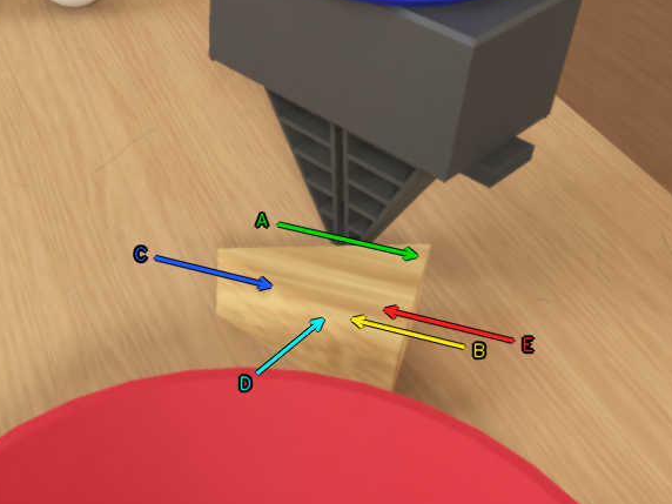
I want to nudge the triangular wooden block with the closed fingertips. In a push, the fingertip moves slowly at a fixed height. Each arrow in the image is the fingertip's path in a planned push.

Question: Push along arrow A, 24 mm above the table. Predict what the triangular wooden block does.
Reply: It slides, and turns clockwise by about 15° (seen from above).
